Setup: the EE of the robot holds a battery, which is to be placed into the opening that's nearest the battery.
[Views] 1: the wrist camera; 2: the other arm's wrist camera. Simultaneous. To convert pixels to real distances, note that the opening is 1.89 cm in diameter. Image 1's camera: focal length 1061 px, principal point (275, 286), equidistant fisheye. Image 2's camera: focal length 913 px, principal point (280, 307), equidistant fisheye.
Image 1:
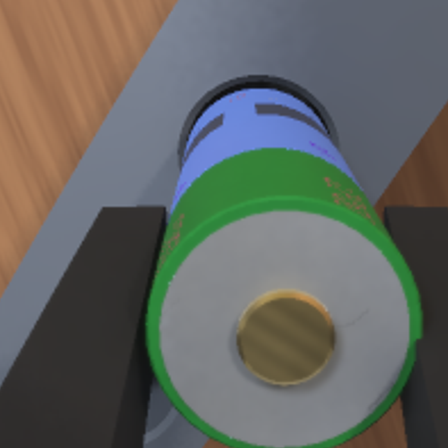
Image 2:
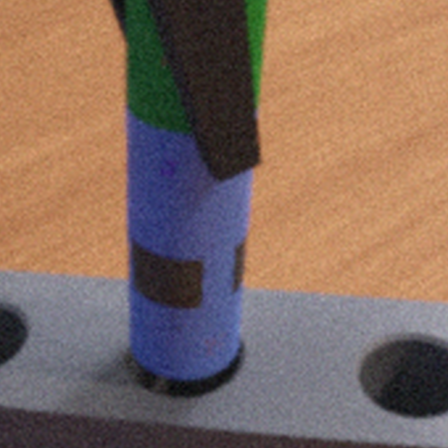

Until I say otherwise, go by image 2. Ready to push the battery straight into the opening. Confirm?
No. Tilt the battery's tail end 5 degrees to the left and 2 degrees further from the camera, pivoting on its tip. Then guide it straight in.
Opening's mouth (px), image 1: (258, 155)
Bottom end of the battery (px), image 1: (258, 160)
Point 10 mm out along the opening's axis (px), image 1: (256, 175)
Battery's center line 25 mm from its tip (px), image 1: (265, 203)
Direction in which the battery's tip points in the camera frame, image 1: [-0.04, -0.29, 0.96]
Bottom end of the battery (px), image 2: (184, 341)
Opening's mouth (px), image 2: (184, 354)
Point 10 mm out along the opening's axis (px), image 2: (180, 309)
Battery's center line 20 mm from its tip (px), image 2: (186, 247)
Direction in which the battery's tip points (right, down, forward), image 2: [-0.09, 0.74, 0.66]
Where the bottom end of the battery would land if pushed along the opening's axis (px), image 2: (185, 354)
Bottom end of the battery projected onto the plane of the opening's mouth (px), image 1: (259, 154)
